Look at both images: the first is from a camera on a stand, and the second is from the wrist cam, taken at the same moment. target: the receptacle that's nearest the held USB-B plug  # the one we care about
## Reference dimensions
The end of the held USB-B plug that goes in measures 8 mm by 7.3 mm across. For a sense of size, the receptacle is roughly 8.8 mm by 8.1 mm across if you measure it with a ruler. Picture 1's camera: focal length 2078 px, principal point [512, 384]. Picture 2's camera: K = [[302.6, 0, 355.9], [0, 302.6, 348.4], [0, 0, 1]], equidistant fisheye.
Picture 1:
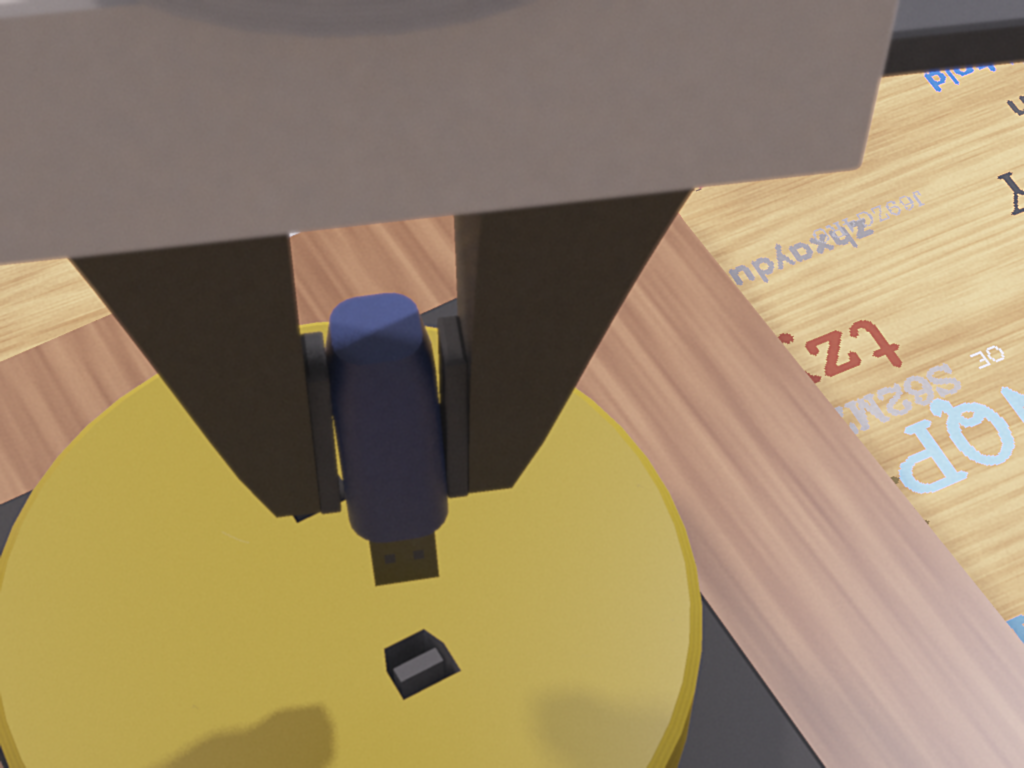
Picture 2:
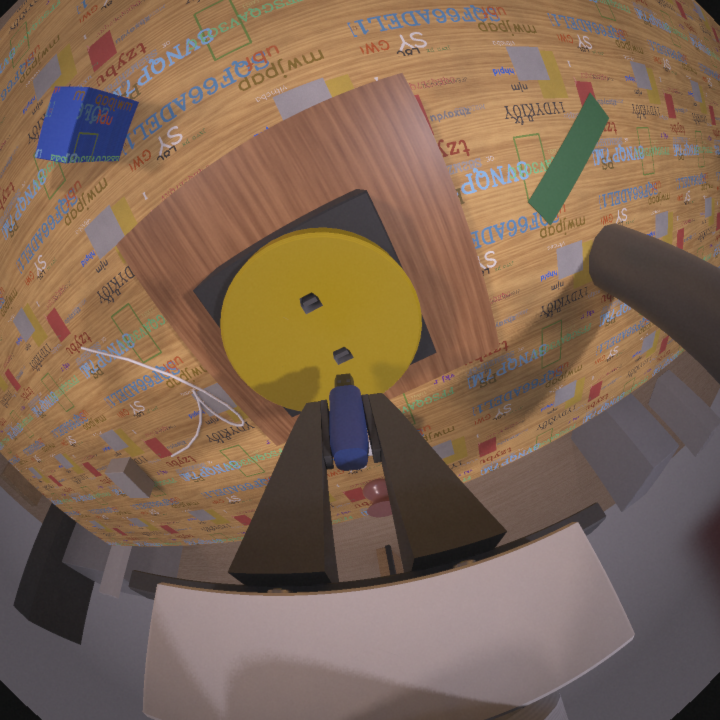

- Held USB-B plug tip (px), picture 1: [403, 558]
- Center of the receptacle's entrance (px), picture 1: [418, 661]
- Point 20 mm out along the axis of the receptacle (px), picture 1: [413, 588]
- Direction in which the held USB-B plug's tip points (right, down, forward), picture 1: [0.03, 0.63, 0.77]
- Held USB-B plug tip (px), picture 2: [344, 381]
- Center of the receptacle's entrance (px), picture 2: [342, 355]
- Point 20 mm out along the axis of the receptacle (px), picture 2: [345, 380]
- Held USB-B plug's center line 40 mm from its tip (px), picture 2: [350, 450]
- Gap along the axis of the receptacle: 23.6 mm
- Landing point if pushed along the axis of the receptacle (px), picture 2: [340, 351]
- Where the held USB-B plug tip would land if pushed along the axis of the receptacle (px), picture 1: [410, 647]

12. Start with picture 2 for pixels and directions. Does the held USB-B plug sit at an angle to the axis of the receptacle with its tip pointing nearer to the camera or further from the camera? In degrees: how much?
Further, 5 deg

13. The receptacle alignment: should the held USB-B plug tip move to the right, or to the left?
Right

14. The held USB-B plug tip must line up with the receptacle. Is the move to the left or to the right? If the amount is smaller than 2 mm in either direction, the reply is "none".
none

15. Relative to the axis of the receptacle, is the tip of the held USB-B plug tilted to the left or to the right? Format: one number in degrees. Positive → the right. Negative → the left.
1

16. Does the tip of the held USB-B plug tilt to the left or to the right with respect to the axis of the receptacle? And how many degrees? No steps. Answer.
Right, 1 deg

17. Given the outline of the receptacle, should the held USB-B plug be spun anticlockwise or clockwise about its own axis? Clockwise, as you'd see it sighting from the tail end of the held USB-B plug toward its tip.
Anticlockwise

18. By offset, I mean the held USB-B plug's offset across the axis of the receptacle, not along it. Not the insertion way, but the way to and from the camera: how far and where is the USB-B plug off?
2.3 mm too close to the camera
